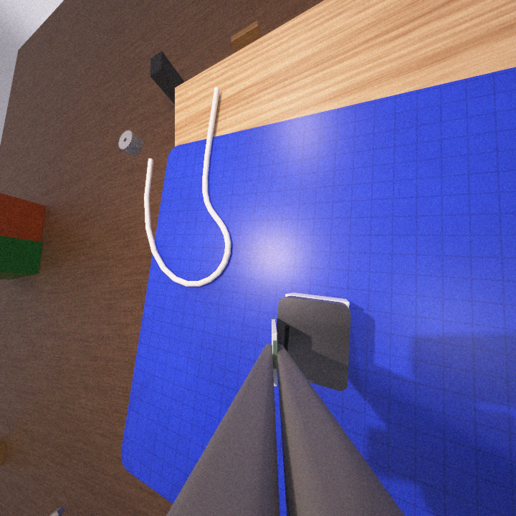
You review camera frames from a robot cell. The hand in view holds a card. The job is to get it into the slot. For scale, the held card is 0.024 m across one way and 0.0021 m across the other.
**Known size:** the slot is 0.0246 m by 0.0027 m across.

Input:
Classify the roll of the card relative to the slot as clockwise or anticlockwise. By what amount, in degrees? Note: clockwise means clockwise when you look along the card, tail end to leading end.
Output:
5° anticlockwise
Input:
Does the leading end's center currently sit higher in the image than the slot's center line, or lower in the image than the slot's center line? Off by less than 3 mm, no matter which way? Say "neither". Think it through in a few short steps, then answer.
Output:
Leading end at (273, 336), slot at (285, 345)
Gap along the axis ≈ 3.6 mm
Pushed straight in, it lands at (274, 335)
Its miss has a component of 8.8 px toward the top of the picture
Scale that way ≈ 1.62 px/mm
Offset = 8.8 / 1.62 = 5.4 mm
Final answer: Higher
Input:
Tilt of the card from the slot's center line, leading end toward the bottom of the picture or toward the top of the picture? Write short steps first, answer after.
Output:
Leading end at (273, 336)
30 mm back along its center line: (274, 357)
If it were straight, that would be at (255, 352)
The difference has a component of 4.0 px toward the bottom of the picture
At about 2.19 px/mm, that's 4.0 / 2.19 = 1.8 mm
Its tail end leans asin(1.8 / 30) = 3° that way, so its leading end points toward the top of the picture
Final answer: Up
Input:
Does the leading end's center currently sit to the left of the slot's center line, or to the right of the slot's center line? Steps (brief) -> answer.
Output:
Leading end at (273, 336), slot at (285, 345)
Gap along the axis ≈ 3.6 mm
Pushed straight in, it lands at (274, 335)
Its miss has a component of 11.0 px to the left
Scale that way ≈ 1.51 px/mm
Offset = 11.0 / 1.51 = 7.3 mm
Final answer: Left
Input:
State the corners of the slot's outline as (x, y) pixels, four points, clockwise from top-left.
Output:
(285, 325), (289, 326), (286, 366), (282, 365)
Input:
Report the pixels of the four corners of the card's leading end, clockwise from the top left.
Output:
(271, 317), (274, 317), (274, 356), (271, 356)
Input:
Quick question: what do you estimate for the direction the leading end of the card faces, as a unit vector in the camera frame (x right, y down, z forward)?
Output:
[0.06, 0.08, 0.99]
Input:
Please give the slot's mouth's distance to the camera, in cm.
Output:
13.3 cm
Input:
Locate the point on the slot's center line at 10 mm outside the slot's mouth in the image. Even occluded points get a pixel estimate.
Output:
(282, 350)
